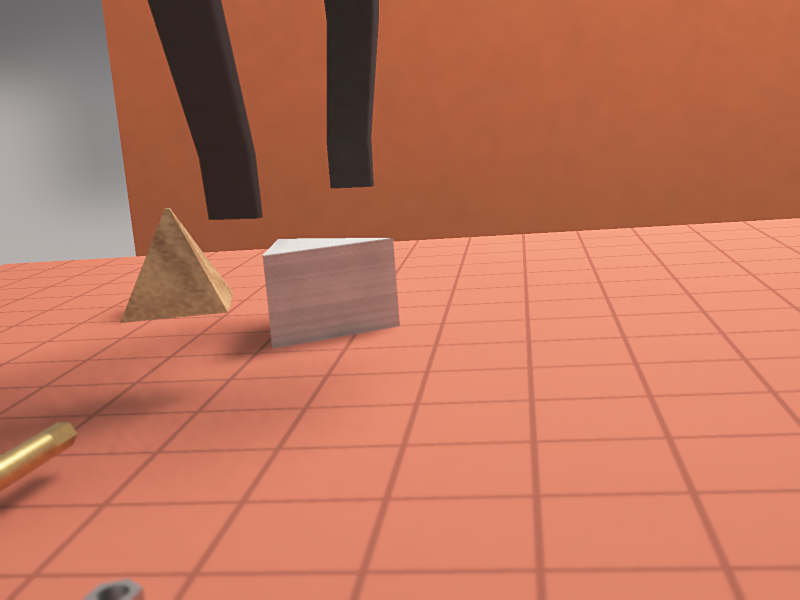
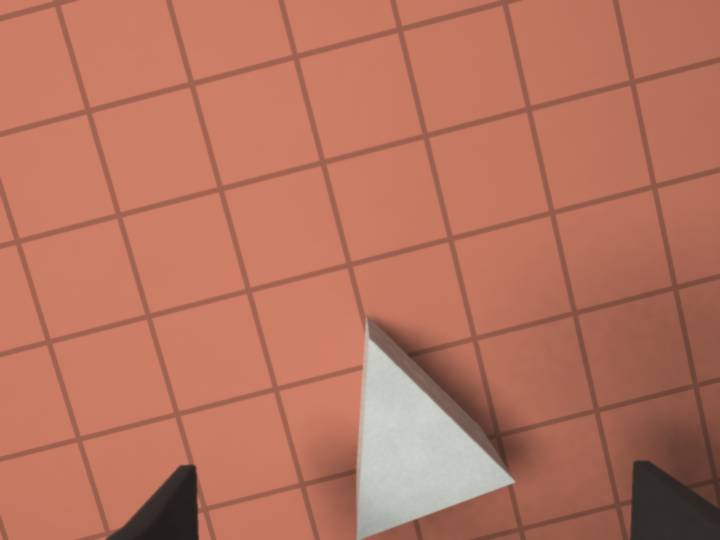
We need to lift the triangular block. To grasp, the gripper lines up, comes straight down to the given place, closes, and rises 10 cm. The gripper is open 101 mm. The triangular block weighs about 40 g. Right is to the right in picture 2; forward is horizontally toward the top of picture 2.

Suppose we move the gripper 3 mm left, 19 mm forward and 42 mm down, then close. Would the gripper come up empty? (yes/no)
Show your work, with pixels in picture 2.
Open fingertips: (232, 375) and (549, 372)
Their height above the table: 13 mm
Way in: clear.
The fingers overlap it by 24 mm from their tips.
Width at the pads: 26 mm
Once gripped, the pads press on it about 25° from head-on.
Weight: about 40 g
Center of mass: (406, 426), 15 mm horizontally from the middle of where it's gripped
The pads can hold that.
Answer: no

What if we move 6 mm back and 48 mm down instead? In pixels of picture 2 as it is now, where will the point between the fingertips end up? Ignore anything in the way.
(397, 440)

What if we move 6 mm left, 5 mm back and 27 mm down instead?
(384, 471)

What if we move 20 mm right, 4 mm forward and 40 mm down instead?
(462, 420)

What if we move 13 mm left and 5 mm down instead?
(360, 494)

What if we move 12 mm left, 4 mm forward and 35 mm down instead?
(362, 428)

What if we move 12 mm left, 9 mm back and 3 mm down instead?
(362, 534)
